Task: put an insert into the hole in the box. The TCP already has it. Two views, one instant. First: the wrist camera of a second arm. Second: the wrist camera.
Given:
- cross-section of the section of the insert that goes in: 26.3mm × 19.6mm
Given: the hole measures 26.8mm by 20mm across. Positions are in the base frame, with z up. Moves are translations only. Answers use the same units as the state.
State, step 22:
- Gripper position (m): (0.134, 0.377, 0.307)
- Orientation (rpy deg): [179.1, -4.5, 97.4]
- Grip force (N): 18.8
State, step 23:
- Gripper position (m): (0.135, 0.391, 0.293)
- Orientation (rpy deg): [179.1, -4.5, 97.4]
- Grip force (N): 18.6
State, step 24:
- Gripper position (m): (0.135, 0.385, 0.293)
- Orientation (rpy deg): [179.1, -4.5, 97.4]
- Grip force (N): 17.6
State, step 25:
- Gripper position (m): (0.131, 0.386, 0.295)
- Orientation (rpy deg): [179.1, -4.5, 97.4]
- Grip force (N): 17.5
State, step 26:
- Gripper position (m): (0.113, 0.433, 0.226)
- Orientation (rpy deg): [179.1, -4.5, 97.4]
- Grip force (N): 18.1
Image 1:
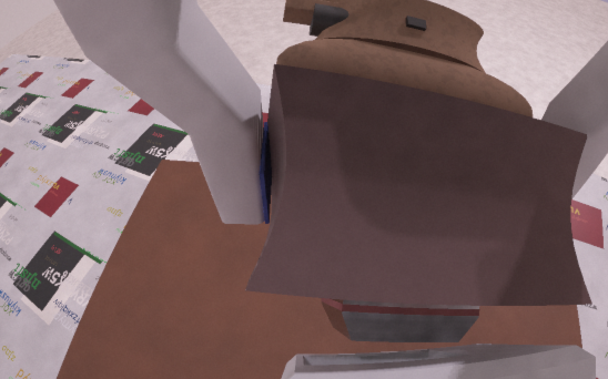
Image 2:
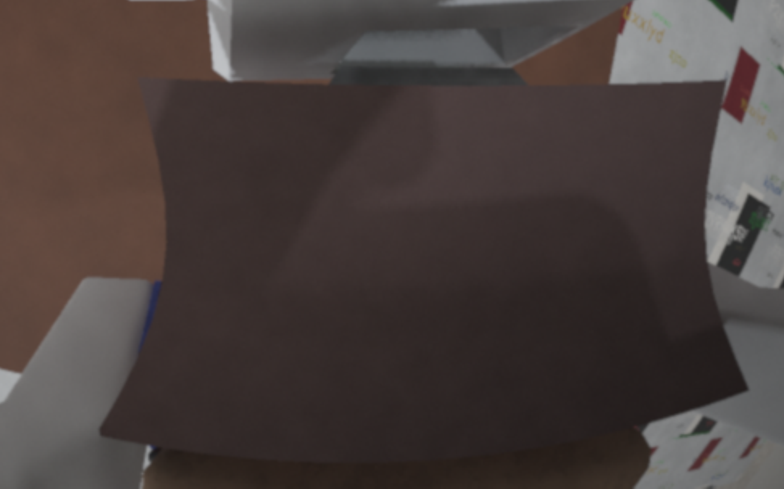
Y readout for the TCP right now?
0.433 m
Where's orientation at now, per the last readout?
[179.1, -4.5, 97.4]
